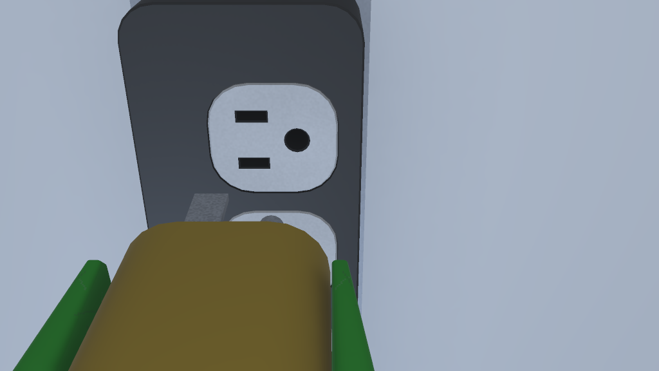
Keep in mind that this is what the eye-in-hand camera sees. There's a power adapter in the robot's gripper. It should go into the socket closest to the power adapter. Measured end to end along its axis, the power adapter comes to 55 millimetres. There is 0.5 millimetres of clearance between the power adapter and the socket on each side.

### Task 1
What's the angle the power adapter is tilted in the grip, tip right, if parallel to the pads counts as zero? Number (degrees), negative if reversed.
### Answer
0
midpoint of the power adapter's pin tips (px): [241, 224]
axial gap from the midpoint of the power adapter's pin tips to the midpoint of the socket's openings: 0.0396 m
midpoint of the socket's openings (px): [273, 140]
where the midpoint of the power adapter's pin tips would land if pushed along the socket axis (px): [260, 139]
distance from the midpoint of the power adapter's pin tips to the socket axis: 0.0031 m
